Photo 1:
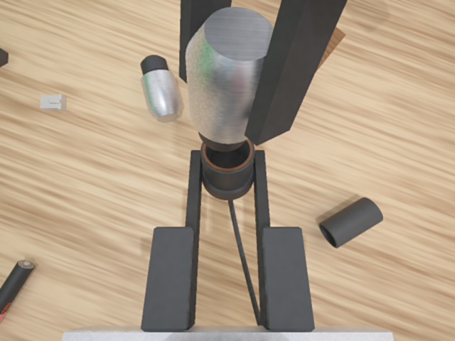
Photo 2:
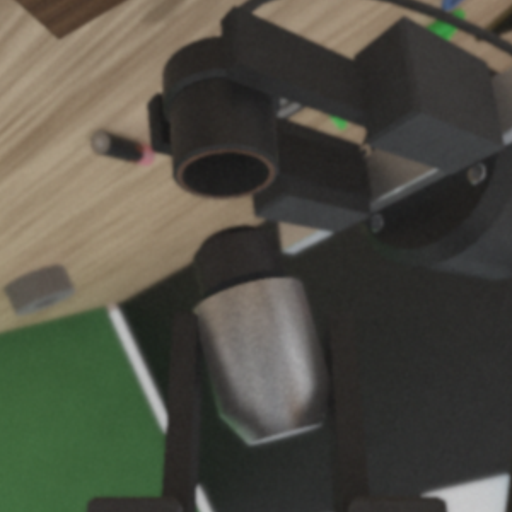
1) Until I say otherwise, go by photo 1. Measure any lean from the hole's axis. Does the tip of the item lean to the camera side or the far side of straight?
It leans to the far side, by 10°.

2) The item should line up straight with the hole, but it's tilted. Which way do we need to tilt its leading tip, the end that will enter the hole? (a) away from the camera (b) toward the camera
b

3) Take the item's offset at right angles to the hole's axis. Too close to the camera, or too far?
Too close.

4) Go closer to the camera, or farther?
Farther.

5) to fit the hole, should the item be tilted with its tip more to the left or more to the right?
right

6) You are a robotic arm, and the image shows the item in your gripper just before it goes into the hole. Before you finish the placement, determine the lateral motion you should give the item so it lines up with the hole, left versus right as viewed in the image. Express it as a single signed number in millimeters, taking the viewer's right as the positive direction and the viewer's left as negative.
+2 mm
